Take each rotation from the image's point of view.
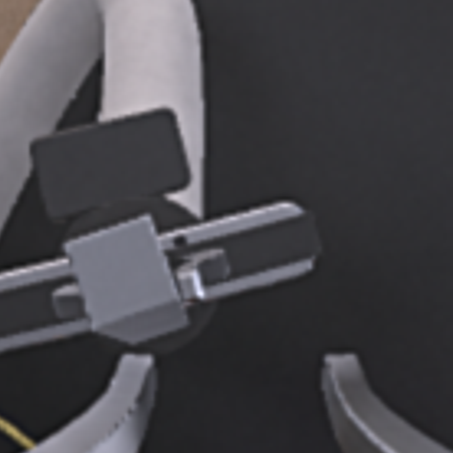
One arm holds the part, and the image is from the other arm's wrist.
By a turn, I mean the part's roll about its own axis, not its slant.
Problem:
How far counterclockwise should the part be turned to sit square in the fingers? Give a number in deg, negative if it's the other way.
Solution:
-4
